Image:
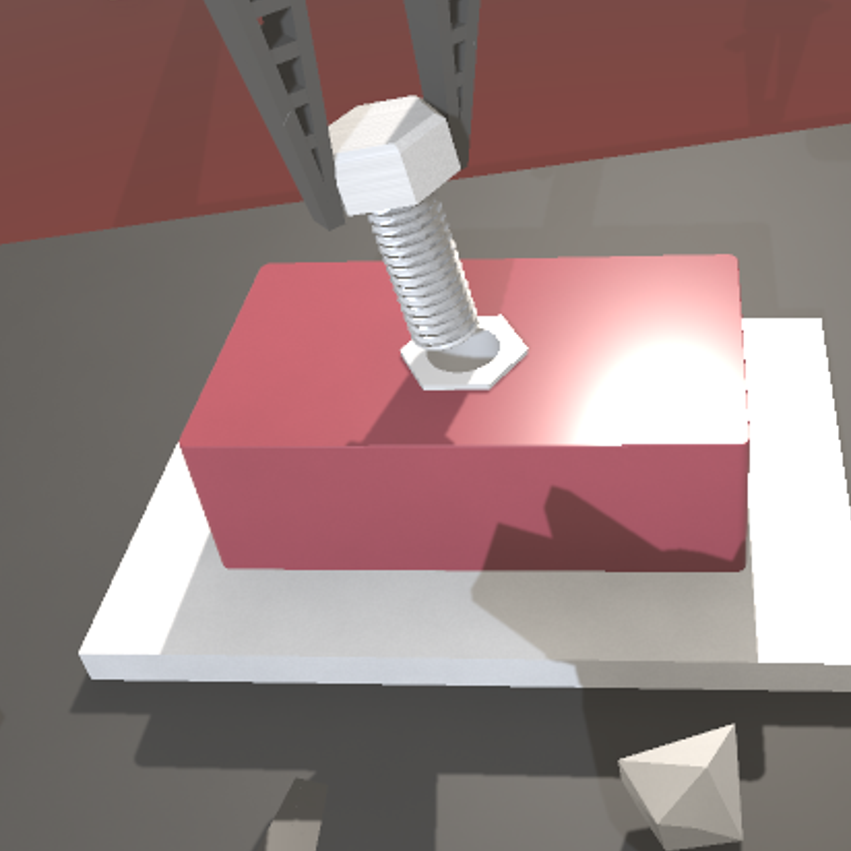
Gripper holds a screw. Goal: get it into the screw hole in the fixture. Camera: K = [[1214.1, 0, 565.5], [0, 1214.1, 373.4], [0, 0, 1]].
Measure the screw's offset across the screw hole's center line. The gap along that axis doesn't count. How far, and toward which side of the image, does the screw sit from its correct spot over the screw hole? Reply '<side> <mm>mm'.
left 3.1mm
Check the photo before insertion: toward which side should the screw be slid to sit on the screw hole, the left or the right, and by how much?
The right, 3.1 mm
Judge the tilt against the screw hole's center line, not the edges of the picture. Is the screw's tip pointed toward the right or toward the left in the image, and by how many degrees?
Toward the right, 8°
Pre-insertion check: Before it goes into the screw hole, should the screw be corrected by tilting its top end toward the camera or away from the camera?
Its top end should be tilted 4° toward the camera.
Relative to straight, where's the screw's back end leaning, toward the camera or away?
It's leaning away from the camera.
